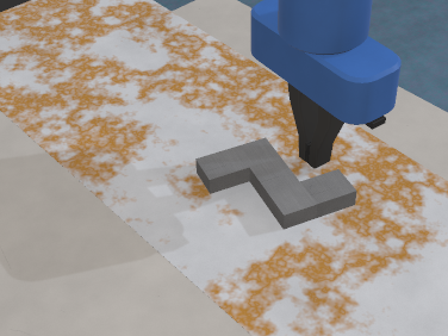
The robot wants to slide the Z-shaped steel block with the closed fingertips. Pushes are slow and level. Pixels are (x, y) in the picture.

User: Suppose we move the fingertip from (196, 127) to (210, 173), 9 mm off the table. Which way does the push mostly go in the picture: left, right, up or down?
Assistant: down

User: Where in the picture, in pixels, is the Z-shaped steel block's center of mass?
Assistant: (274, 181)

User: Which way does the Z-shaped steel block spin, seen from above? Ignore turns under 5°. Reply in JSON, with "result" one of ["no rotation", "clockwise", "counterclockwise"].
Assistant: {"result": "counterclockwise"}
